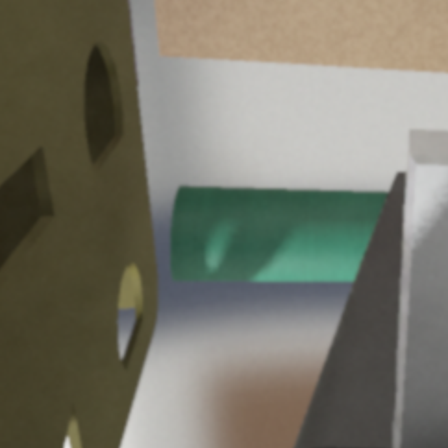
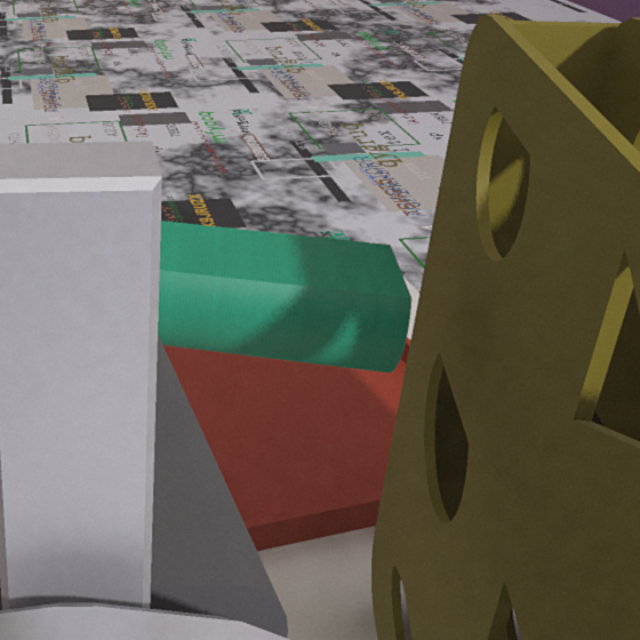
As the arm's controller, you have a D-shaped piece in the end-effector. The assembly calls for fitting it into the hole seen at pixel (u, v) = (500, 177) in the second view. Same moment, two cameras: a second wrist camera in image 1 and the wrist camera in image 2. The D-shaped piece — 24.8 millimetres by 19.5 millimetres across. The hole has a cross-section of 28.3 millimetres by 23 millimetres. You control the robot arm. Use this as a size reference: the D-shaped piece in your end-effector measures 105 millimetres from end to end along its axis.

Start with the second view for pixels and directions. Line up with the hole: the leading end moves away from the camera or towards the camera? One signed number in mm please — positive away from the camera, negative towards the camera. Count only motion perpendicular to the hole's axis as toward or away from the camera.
-9.0
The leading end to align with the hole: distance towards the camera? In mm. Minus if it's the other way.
+9.0
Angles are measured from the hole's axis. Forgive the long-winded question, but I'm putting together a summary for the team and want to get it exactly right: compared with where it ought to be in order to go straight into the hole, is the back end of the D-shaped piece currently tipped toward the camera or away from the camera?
Toward
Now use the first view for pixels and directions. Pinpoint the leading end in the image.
(178, 234)
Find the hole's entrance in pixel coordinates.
(131, 316)
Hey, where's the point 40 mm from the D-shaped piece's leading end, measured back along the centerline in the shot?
(338, 237)
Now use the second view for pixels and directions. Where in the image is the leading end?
(392, 304)
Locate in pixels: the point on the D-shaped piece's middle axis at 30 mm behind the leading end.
(225, 285)
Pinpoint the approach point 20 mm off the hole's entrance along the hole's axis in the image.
(376, 170)
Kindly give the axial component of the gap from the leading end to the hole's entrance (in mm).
14.3 mm
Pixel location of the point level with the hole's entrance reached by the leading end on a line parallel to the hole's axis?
(476, 311)
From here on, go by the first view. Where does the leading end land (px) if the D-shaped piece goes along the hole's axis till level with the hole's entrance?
(118, 237)
